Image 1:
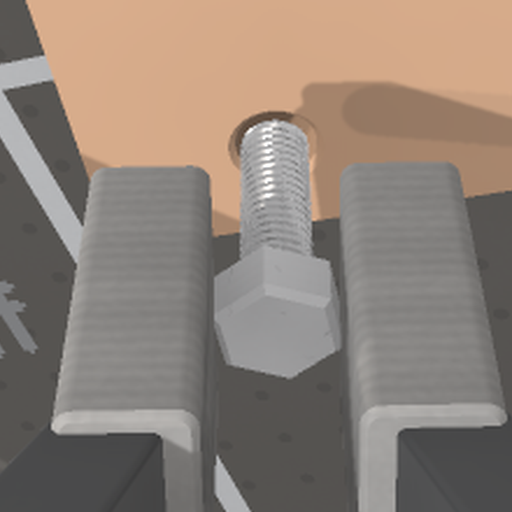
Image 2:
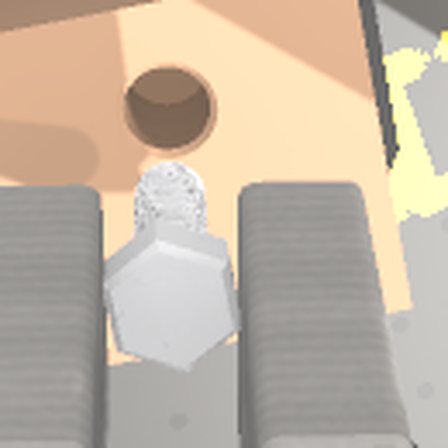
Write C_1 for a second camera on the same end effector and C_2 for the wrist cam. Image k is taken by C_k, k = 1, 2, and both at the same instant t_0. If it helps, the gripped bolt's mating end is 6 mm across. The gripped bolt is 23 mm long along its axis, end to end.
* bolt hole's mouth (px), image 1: (276, 147)
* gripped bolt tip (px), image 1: (274, 144)
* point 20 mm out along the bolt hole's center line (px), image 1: (279, 305)
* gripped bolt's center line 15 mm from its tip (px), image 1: (276, 265)
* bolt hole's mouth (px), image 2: (166, 110)
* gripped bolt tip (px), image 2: (170, 193)
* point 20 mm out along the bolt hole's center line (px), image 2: (168, 197)
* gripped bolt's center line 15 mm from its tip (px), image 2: (171, 266)
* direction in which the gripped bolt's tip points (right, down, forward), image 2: [-0.01, -0.31, 0.95]
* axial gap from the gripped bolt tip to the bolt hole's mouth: 5.8 mm
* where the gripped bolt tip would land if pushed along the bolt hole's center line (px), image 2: (169, 168)
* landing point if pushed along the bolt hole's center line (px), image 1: (273, 102)
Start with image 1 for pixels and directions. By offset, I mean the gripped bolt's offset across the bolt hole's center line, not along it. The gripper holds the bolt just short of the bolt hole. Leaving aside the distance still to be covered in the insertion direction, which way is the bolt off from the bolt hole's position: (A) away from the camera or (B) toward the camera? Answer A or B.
B
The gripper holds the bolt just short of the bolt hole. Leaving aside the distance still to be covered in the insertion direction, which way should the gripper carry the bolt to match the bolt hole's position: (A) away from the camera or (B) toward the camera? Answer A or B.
A
